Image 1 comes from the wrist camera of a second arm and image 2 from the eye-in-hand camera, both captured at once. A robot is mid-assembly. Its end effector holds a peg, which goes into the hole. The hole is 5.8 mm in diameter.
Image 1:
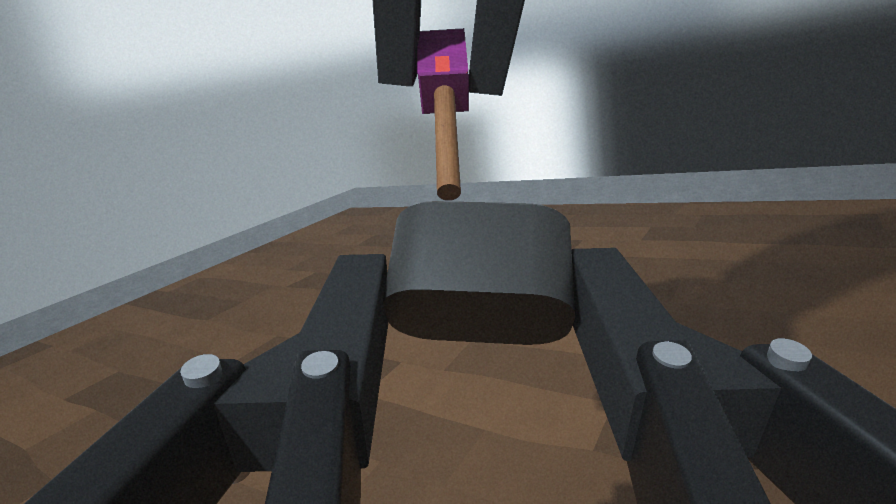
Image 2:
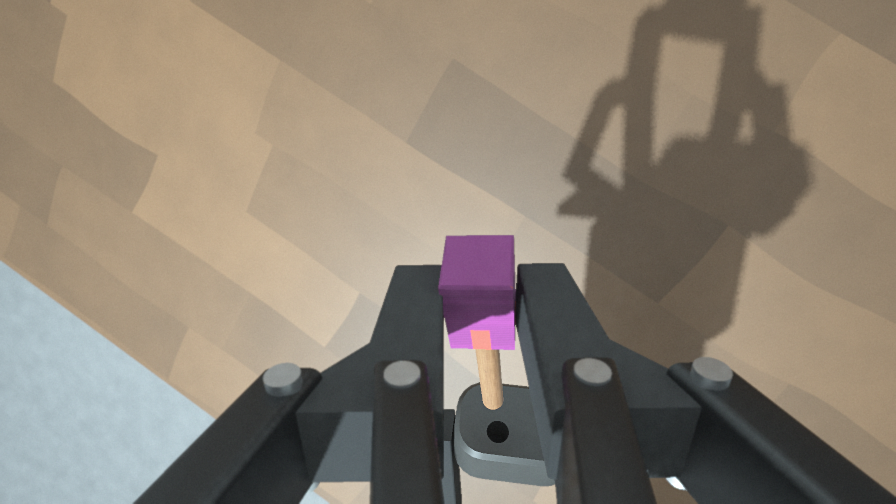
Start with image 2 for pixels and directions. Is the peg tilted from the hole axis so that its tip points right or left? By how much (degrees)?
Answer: 7 degrees right

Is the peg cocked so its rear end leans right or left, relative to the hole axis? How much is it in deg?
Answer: 7 degrees left

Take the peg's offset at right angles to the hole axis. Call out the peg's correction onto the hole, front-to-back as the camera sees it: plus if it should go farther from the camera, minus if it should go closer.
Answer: -4.0 mm

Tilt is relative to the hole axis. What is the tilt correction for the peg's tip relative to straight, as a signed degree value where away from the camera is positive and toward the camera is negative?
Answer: +3°

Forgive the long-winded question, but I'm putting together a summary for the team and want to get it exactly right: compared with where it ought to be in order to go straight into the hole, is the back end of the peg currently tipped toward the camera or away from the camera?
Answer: Away

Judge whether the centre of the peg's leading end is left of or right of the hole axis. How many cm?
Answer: 0.28 cm left

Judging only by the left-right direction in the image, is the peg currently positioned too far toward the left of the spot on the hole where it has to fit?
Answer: Yes
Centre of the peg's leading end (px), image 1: (448, 192)
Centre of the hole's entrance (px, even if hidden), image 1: (454, 220)
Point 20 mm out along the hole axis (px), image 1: (461, 145)
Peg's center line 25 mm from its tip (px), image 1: (445, 116)
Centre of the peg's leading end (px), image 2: (493, 399)
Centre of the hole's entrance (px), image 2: (497, 431)
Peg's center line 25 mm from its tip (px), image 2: (487, 346)
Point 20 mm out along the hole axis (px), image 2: (504, 402)
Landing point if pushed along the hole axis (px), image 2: (490, 414)
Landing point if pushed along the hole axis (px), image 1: (444, 232)

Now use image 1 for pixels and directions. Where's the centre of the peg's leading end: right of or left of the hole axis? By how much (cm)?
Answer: 0.17 cm left

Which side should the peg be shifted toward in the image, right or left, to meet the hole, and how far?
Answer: Right, 1.7 mm
